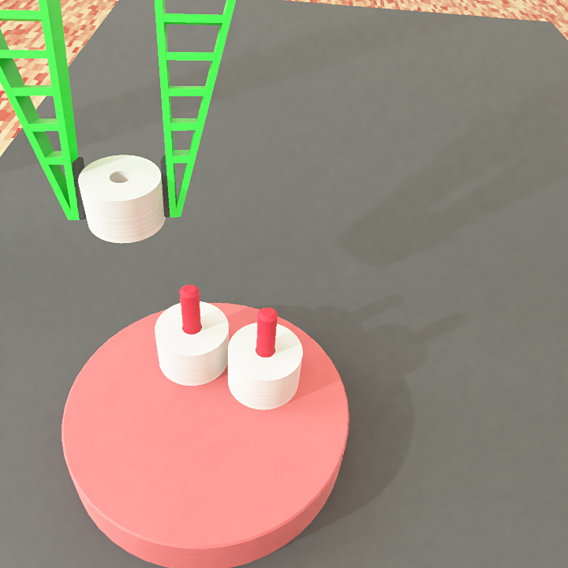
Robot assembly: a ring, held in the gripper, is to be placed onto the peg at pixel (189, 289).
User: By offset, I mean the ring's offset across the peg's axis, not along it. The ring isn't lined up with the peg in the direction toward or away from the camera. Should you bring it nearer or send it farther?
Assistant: Nearer
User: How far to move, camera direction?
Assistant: 34.3 mm toward the camera.
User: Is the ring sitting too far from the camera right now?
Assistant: Yes
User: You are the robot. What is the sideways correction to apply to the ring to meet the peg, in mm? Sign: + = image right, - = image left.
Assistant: +22.1 mm
